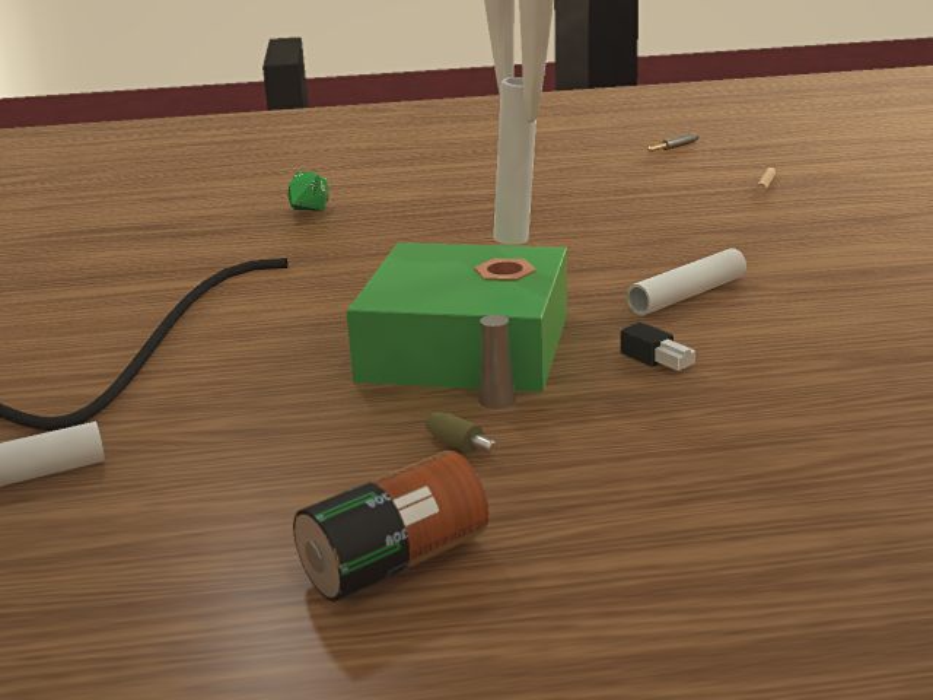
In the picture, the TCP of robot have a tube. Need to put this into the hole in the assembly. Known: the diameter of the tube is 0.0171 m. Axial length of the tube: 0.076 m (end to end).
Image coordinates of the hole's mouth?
(504,268)

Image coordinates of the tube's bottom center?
(510,237)

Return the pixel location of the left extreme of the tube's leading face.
(493,237)

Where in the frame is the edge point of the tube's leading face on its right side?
(528,238)

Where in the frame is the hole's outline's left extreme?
(486,268)

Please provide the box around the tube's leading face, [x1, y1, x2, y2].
[493, 231, 528, 244]

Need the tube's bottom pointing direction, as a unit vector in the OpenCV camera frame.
[-0.04, 0.89, 0.45]

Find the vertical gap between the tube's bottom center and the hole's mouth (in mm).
15.0 mm

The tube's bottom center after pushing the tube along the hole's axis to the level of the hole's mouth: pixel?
(511,266)

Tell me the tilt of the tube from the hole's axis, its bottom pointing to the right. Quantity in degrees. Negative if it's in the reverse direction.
-4.7

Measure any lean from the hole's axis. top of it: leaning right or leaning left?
right
